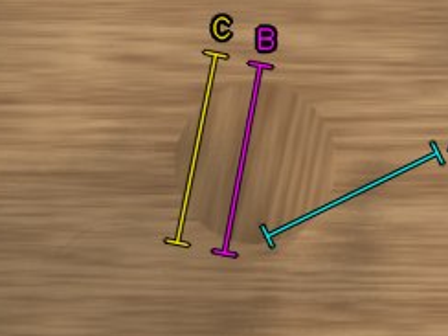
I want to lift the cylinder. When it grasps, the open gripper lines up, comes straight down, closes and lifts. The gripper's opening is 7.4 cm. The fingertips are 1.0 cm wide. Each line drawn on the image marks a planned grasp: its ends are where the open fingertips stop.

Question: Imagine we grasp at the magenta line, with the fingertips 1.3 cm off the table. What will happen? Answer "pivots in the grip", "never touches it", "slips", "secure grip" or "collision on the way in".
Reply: secure grip
